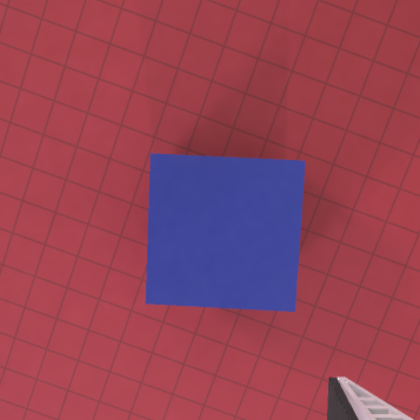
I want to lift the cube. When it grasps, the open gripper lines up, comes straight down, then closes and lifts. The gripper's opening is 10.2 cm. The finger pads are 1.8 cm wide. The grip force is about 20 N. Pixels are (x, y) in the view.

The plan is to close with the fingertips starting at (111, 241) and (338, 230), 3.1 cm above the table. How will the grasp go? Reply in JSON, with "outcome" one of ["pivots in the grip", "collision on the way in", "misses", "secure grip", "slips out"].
{"outcome": "secure grip"}
